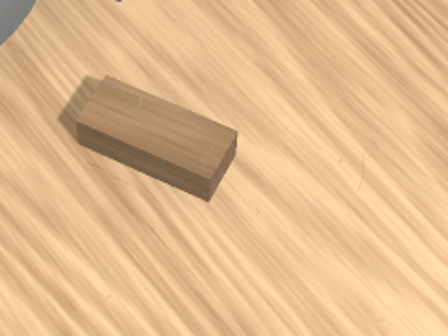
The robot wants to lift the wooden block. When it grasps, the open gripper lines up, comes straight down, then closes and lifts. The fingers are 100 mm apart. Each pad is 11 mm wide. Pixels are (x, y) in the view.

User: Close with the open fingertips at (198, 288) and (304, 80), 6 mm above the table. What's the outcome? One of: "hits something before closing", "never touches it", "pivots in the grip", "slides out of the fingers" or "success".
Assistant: never touches it
